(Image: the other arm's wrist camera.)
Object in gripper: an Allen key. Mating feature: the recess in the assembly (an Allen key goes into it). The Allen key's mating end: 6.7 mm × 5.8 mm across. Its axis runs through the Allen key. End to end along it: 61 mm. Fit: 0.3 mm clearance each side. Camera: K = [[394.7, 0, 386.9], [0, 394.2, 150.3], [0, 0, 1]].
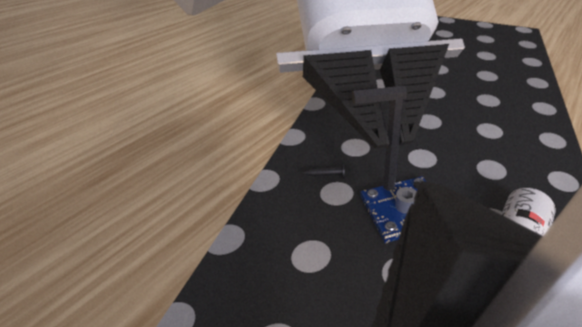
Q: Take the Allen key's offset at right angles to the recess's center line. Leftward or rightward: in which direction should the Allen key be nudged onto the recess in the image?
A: Rightward

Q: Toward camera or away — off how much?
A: 7 mm toward the camera.
